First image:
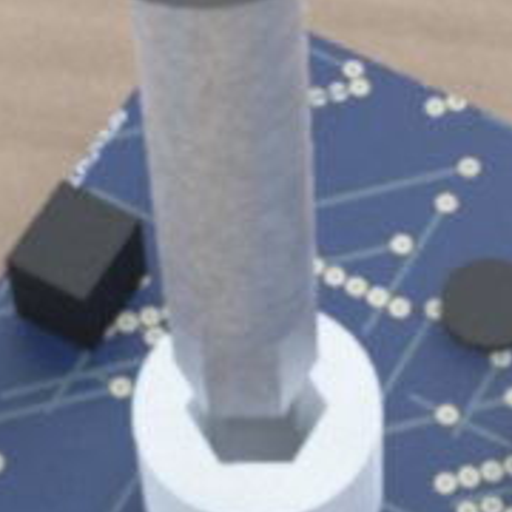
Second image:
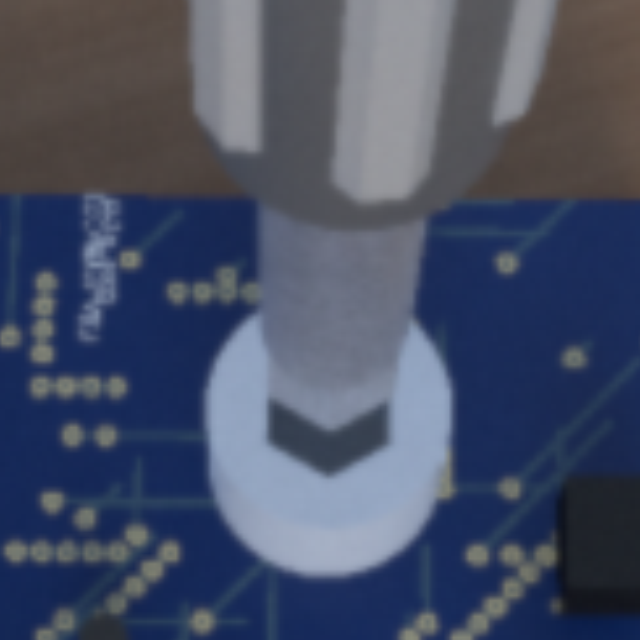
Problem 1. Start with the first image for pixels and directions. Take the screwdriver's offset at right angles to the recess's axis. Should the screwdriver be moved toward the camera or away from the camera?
away from the camera
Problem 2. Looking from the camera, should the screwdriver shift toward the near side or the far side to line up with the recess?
Far side
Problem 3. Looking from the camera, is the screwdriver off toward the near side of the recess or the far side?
Near side
